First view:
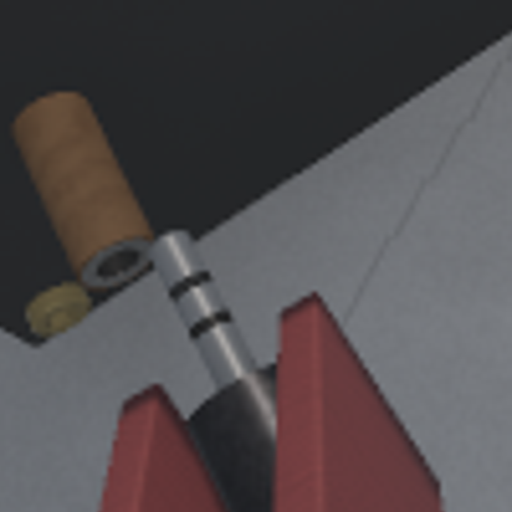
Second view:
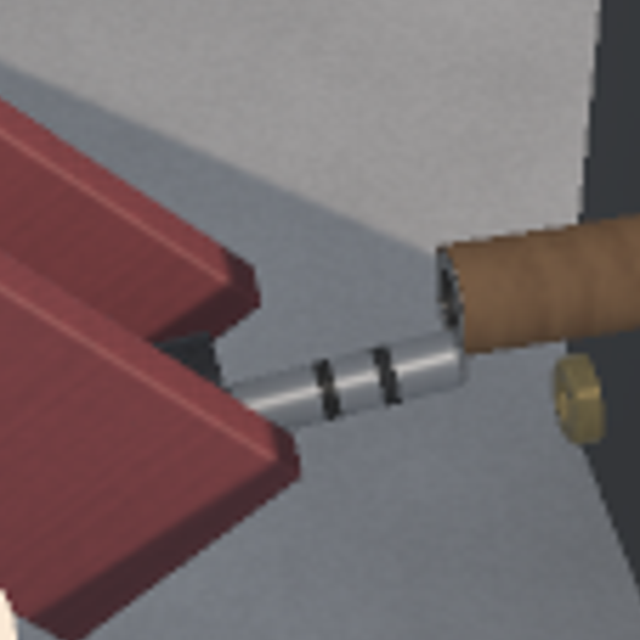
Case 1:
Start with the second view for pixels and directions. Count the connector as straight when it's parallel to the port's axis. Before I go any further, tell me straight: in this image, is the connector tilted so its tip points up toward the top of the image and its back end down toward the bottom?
Yes

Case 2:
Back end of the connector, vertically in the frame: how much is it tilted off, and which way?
5°, down

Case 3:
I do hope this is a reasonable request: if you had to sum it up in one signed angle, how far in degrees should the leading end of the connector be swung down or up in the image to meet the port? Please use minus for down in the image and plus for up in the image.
-5°

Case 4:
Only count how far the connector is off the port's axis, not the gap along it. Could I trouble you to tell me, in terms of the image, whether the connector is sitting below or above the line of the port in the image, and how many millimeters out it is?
Below, 3.3 mm

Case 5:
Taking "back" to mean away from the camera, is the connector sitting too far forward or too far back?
too far forward

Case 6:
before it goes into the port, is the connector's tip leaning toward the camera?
yes

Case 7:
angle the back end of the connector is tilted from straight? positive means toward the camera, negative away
-7°
